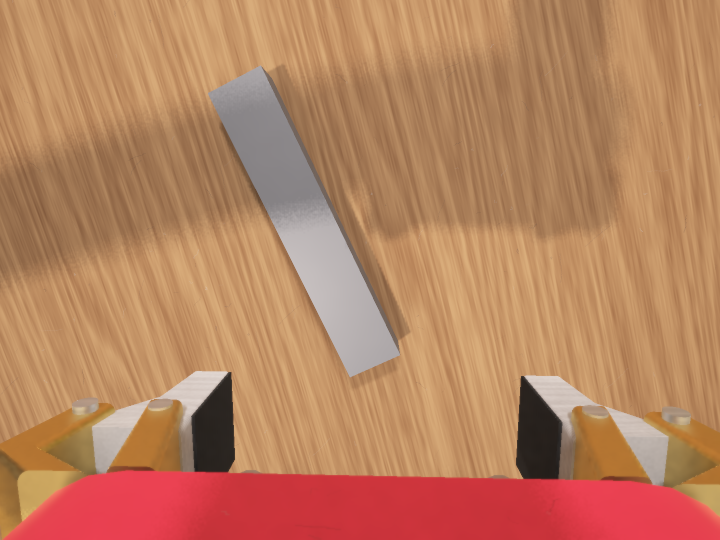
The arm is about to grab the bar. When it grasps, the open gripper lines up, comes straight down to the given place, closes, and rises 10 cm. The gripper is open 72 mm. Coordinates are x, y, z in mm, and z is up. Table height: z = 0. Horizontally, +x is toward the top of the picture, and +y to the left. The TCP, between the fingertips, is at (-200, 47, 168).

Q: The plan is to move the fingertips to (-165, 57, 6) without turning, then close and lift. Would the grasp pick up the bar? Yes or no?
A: No

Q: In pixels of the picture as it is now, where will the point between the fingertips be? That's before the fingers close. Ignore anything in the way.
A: (357, 233)

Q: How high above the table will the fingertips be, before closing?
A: 6 mm
